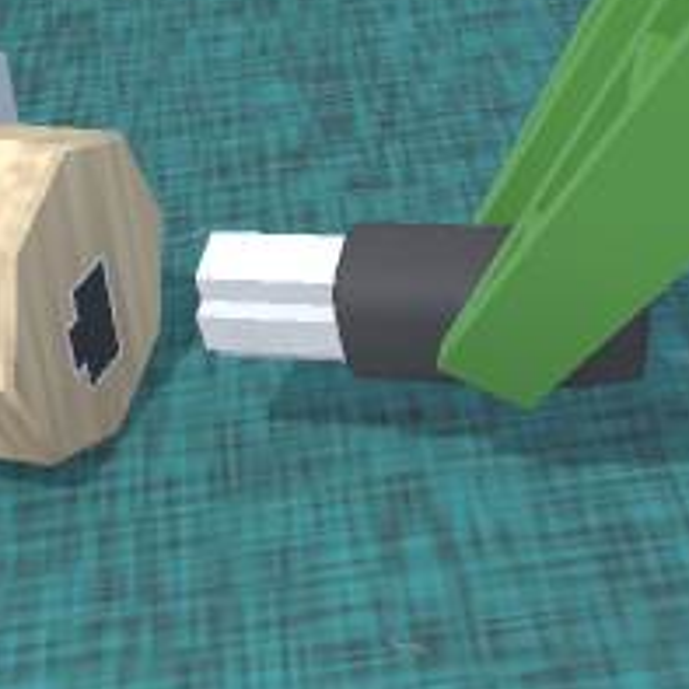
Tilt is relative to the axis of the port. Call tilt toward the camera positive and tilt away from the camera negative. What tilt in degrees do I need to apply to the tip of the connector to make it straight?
-5.5°
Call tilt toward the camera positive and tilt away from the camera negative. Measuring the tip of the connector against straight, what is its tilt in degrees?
+5.5°
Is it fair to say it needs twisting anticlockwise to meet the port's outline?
No
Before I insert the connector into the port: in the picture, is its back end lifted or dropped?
Lifted
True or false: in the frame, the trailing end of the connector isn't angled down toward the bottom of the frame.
True
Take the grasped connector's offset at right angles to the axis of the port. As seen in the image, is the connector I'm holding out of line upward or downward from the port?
upward
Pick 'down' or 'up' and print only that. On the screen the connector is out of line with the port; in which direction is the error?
up
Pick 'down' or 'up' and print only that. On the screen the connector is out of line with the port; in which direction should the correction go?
down
